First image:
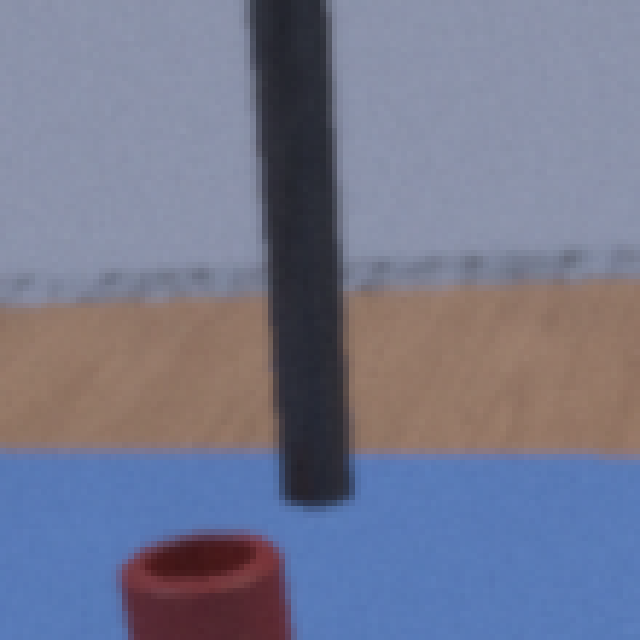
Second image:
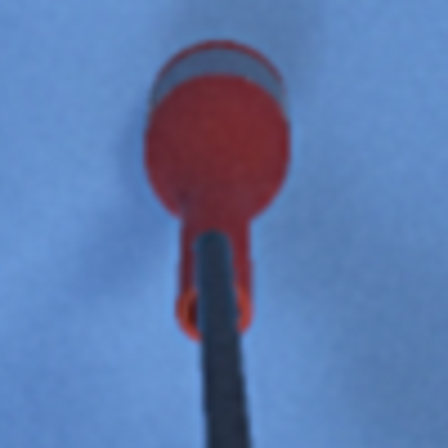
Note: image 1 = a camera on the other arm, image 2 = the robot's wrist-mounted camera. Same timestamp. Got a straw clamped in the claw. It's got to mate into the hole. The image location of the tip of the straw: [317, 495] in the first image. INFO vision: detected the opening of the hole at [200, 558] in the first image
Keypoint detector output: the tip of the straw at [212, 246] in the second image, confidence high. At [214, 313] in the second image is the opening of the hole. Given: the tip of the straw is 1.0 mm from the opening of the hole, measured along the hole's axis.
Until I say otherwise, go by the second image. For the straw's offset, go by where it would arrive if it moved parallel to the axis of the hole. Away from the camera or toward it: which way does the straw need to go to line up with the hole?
away
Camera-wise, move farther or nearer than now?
Farther
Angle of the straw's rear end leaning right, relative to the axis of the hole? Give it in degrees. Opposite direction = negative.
2
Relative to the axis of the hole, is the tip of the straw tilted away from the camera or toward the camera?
Away
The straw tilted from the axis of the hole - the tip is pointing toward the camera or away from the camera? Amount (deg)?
Away, 2°
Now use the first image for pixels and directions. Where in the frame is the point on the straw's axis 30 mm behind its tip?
[289, 25]
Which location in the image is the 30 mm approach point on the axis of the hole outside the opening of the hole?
[130, 72]
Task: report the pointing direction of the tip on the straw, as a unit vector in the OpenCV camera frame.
[0.03, 0.89, 0.45]
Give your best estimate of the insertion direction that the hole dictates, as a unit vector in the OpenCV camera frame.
[0.08, 0.89, 0.44]
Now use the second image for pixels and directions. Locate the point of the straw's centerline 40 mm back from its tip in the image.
[225, 404]
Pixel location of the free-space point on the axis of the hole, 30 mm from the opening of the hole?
[212, 437]
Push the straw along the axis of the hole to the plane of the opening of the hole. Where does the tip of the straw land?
[212, 243]
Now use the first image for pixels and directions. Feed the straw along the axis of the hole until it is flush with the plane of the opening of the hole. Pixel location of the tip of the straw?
[319, 509]
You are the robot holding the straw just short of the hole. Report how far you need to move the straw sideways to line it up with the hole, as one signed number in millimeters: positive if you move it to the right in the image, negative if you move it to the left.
-8.1 mm
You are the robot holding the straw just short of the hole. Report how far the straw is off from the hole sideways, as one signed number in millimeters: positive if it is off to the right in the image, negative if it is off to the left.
+8.1 mm
